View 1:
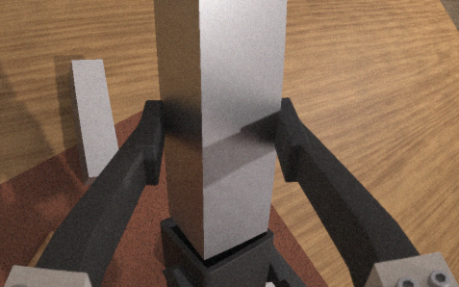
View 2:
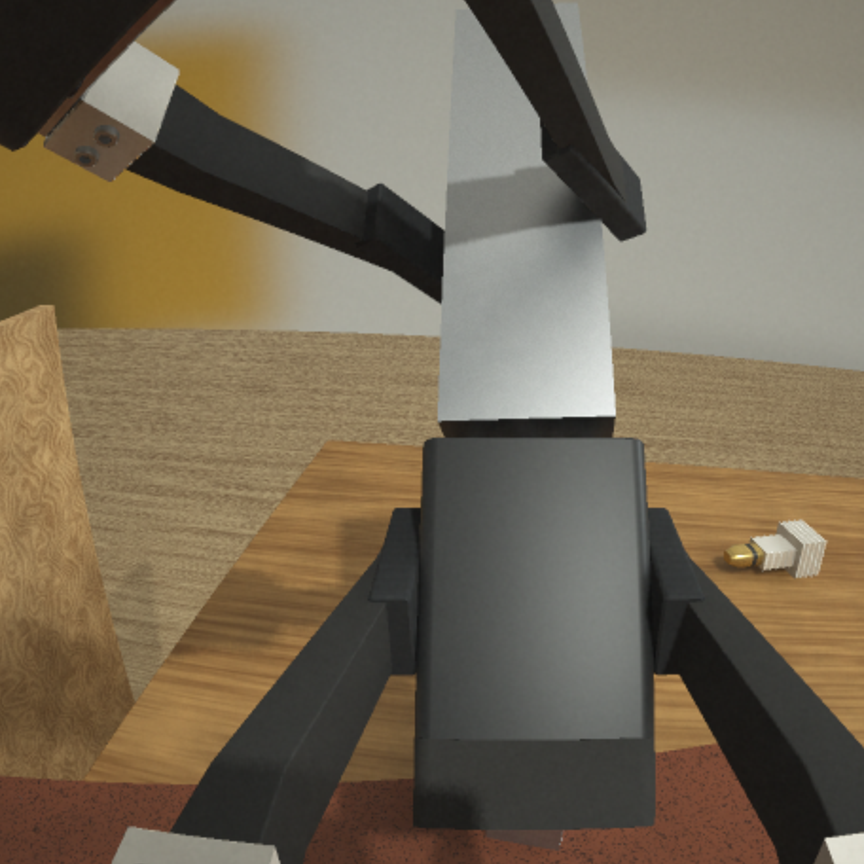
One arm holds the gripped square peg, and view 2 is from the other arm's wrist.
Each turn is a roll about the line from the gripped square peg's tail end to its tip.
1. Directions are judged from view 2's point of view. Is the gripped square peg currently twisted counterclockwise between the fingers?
no
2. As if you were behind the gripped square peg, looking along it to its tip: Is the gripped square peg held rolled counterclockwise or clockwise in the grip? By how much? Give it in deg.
counterclockwise, 29.7°
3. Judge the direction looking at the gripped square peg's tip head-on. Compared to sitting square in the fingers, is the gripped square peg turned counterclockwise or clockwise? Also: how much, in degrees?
clockwise, 29.7°
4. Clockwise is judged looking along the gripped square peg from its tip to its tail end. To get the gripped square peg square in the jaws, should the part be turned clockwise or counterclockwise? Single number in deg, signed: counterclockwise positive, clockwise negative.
29.7
